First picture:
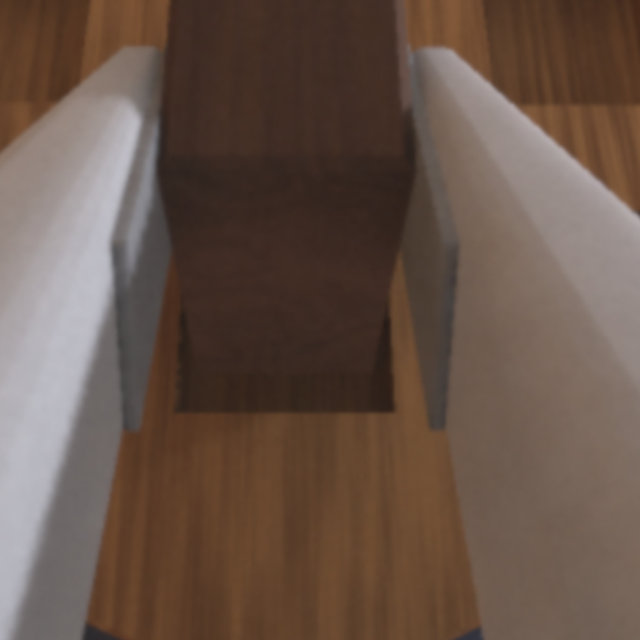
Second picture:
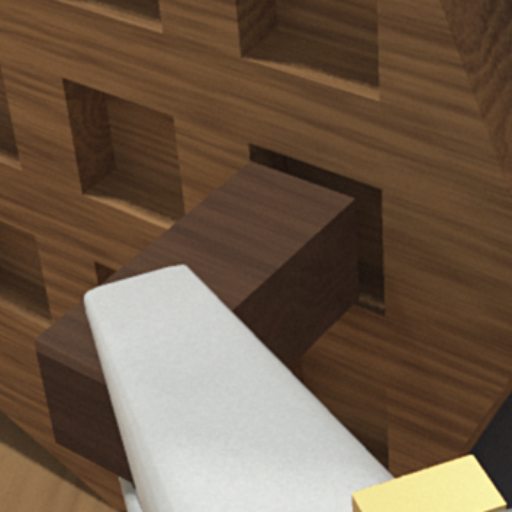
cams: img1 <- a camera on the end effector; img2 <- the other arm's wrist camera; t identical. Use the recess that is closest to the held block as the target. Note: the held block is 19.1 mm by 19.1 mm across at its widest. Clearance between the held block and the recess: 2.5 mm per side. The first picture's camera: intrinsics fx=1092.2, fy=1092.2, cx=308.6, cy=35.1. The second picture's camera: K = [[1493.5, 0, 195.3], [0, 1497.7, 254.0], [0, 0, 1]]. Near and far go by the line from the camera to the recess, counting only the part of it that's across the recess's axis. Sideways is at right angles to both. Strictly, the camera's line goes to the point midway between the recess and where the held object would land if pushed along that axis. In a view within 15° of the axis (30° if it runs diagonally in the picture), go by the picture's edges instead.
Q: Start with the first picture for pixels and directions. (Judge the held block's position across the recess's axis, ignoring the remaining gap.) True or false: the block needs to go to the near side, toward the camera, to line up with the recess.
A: True
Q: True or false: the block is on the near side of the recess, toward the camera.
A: False
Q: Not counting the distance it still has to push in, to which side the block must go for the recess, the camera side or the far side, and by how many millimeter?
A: To the camera side, 1 mm.
